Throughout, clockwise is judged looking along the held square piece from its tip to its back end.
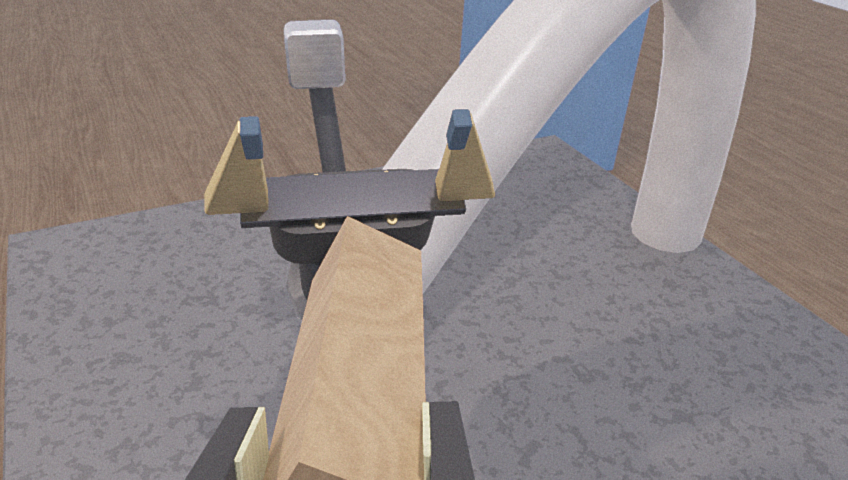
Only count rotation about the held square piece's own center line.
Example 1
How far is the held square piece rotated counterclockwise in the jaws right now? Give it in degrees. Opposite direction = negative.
+30
